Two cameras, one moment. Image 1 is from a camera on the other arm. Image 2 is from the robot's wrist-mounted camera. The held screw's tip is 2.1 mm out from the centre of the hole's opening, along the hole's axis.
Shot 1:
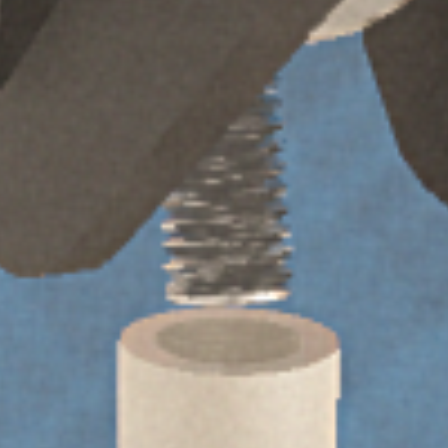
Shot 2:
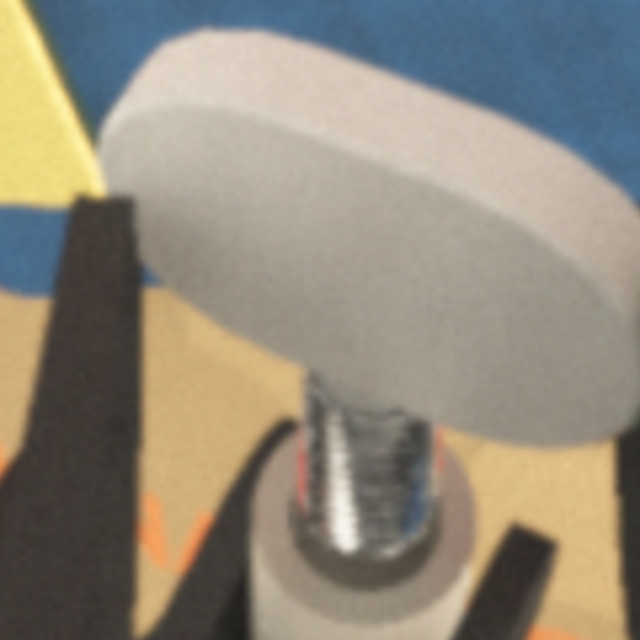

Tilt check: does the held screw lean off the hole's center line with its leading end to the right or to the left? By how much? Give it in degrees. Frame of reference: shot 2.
Right, 1°
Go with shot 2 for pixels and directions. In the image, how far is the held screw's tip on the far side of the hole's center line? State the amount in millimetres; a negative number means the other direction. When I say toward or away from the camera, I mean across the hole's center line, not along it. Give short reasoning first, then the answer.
Shot 2: leading end at [367, 499], hole at [365, 516]
Shot 1: leading end at [230, 296], hole at [229, 340]
Let g be the gap along the axis, d the offset away from shot 2's camera, and s the offset to the right in shot 2
s ≈ 0.0 mm
In shot 2 it looks 0.7 mm out along the axis: 0.34 g + 0.94 d = 0.7
In shot 1 it looks 2.0 mm out along the axis: 0.95 g + 0.29 d + 0.12 s = 2.0
Solving: g = 2.1 mm, d = 0.0 mm
So: 0.0
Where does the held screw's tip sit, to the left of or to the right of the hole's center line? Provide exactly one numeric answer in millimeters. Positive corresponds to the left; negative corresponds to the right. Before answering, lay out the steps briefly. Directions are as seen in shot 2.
Leading end at [367, 499], hole at [365, 516]
Gap along the axis ≈ 2.1 mm
Pushed straight in, it lands at [365, 516]
Its miss has a component of 0.1 px to the left
Scale that way ≈ 22.72 px/mm
Offset = 0.1 / 22.72 = 0.0 mm
So: 0.0
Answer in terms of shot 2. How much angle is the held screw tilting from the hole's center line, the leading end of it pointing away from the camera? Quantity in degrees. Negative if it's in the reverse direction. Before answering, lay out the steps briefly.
If it were straight, the held screw would be seen about 20° from end-on
It's seen about 30° from end-on
Its rear end leans 30 - 20 = 10° further from the camera, so its leading end points nearer to the camera
So: -10
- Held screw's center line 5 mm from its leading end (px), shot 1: [223, 186]
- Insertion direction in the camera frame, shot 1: [0.00, 0.95, 0.30]
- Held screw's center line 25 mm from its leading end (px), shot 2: [387, 159]
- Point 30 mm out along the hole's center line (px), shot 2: [393, 220]
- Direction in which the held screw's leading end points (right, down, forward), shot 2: [0.01, 0.66, 0.75]
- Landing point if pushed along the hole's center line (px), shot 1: [229, 340]
